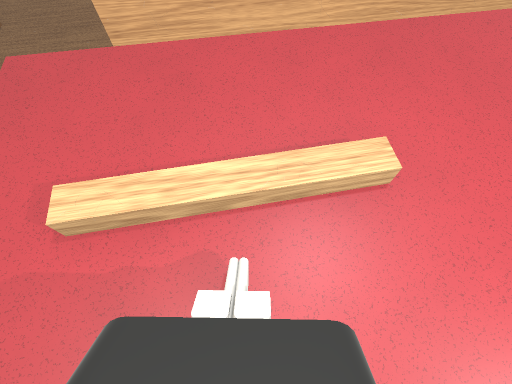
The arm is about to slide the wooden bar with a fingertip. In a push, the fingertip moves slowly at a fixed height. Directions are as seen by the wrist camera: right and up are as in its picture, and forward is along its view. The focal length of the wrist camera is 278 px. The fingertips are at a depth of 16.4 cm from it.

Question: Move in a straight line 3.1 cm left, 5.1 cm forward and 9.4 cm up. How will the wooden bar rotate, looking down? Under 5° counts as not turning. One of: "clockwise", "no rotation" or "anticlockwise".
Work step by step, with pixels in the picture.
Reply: The push goes from (239, 272) to (203, 131).
In the picture, it goes mostly up.
The center of mass is at (232, 184).
The push's line passes left of the center of mass.
Pushing up, left of the center of mass, turns it clockwise.
Answer: clockwise
